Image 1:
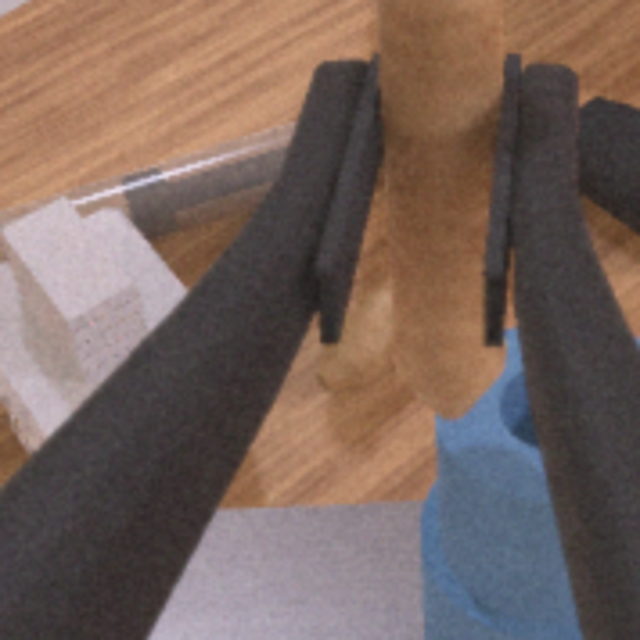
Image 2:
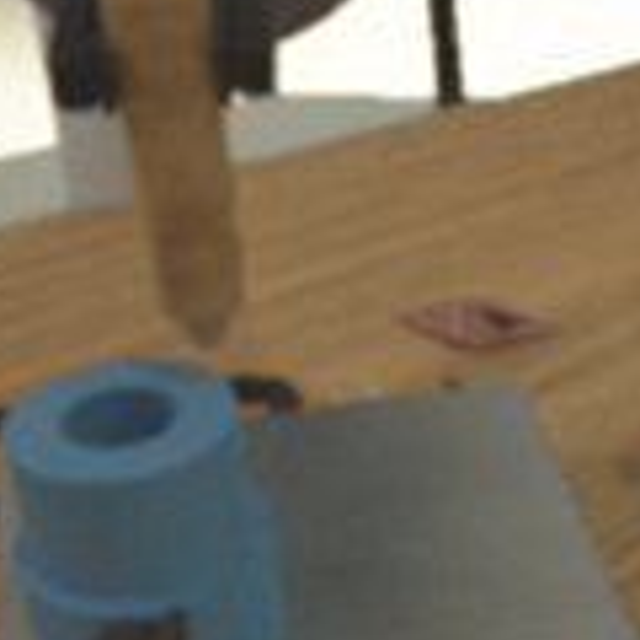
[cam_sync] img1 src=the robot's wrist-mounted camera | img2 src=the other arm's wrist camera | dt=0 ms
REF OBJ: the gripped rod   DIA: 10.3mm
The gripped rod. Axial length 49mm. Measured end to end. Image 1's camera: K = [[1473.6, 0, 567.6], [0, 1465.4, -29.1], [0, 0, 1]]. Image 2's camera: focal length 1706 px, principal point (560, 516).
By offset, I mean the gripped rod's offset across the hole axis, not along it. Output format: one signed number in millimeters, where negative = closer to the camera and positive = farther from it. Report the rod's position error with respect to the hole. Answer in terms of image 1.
-5.3
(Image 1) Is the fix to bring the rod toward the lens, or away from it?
Away from the lens, 5.3 mm.
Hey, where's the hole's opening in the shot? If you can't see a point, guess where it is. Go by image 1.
(563, 405)
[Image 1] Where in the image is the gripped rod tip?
(452, 410)
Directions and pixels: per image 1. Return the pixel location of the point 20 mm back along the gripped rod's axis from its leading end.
(446, 238)
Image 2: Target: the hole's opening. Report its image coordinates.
(119, 416)
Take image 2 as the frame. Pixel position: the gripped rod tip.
(209, 344)
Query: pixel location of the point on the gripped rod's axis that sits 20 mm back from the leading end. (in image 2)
(183, 178)
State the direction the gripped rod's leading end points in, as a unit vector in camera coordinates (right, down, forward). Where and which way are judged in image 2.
[0.02, 0.81, 0.58]
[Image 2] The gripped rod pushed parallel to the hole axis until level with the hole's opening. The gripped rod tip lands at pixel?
(215, 379)
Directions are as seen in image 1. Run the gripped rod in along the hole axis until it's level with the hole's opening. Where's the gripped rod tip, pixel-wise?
(453, 446)
